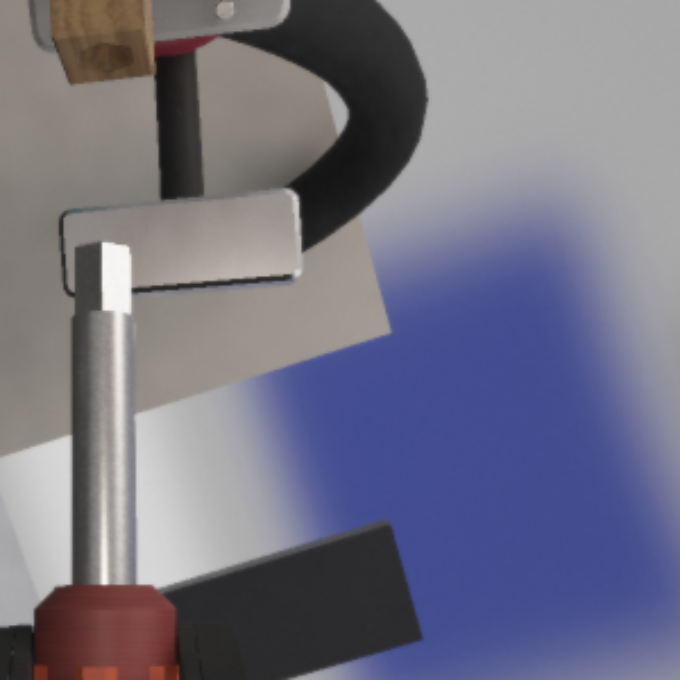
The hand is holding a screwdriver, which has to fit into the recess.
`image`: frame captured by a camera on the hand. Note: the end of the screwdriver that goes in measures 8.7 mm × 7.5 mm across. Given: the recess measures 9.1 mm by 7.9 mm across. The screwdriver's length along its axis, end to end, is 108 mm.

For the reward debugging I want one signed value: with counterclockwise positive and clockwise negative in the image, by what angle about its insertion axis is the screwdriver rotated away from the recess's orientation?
-8.5°

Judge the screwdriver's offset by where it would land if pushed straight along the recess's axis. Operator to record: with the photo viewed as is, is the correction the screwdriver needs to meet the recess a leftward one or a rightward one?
Rightward

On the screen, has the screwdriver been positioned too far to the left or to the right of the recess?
It has been positioned too far to the left.

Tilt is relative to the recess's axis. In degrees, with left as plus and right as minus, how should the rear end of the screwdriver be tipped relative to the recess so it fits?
-2.1°
